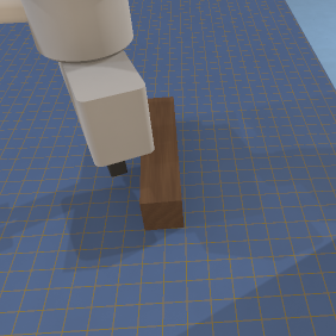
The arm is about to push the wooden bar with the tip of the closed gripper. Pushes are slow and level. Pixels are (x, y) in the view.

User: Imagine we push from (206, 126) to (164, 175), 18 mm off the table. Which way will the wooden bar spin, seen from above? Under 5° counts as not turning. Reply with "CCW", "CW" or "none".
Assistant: CW
